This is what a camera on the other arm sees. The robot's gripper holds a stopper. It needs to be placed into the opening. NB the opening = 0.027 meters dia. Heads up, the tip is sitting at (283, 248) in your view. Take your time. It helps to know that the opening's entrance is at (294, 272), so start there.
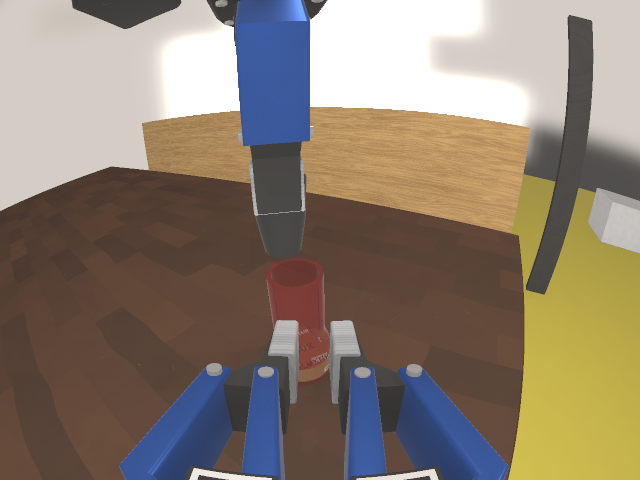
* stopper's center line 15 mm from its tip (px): (281, 223)
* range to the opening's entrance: 16.9 cm
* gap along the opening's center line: 0.0139 m
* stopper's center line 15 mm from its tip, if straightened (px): (281, 223)
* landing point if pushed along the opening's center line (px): (285, 269)

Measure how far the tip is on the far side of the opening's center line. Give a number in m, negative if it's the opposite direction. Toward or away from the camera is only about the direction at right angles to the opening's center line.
0.0041

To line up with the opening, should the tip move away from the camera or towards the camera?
towards

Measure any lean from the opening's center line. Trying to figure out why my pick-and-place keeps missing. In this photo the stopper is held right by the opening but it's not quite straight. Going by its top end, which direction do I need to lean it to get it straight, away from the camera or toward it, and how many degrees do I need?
Away from the camera, 2°
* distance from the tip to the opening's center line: 0.0067 m
